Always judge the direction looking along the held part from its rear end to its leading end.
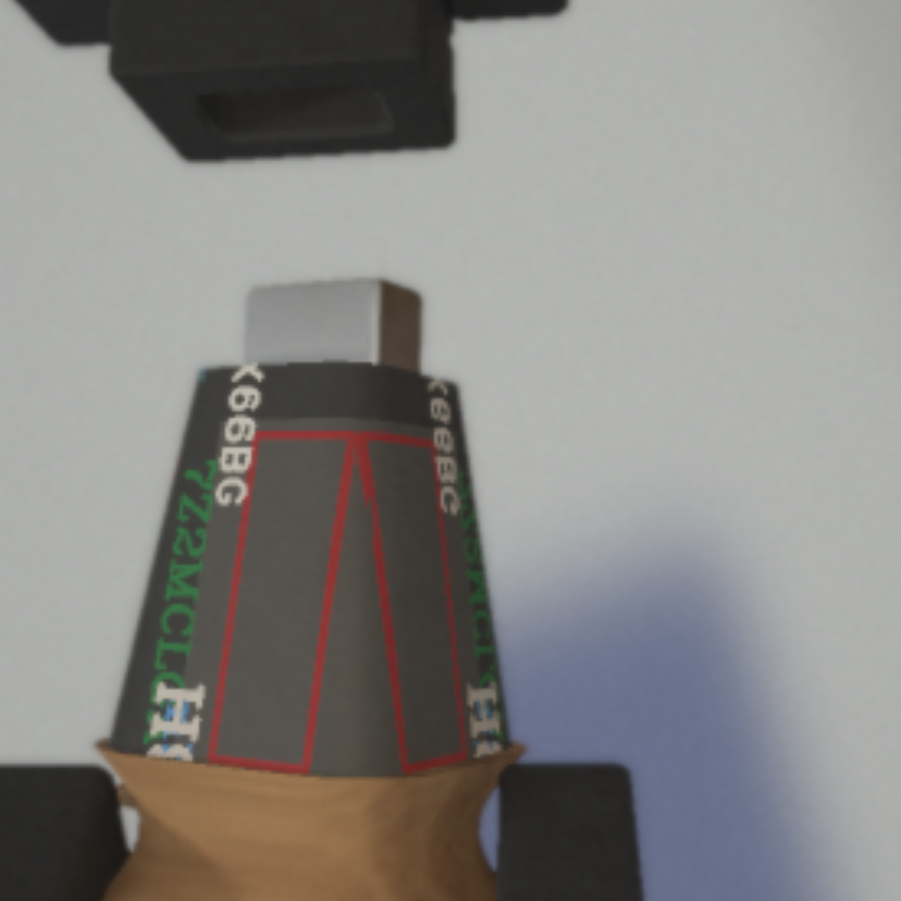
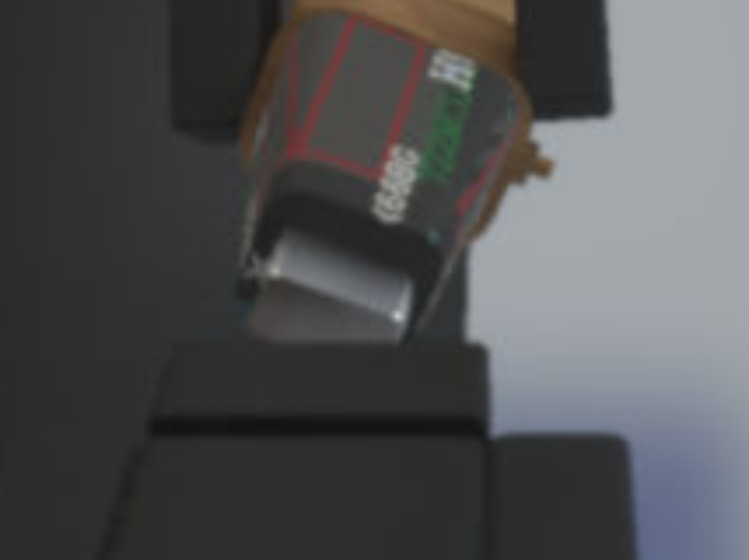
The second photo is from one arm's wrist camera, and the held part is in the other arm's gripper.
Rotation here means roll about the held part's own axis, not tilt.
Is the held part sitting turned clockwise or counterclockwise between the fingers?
counterclockwise
